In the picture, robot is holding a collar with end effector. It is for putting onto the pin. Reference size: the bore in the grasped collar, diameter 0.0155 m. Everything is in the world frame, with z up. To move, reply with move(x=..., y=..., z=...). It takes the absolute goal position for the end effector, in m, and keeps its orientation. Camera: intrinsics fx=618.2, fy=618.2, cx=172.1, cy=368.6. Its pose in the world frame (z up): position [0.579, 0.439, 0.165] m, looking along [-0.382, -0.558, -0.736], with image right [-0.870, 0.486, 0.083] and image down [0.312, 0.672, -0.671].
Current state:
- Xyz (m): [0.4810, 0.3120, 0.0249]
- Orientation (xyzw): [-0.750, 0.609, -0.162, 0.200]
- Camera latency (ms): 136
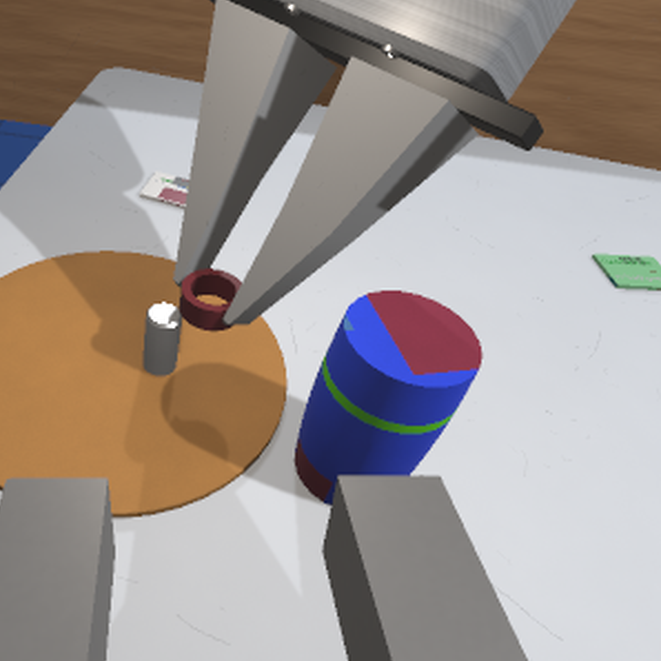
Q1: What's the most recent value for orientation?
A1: [-0.750, 0.609, -0.162, 0.200]
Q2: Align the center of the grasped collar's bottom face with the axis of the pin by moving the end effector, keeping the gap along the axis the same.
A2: move(x=0.4961, y=0.3067, z=0.0249)
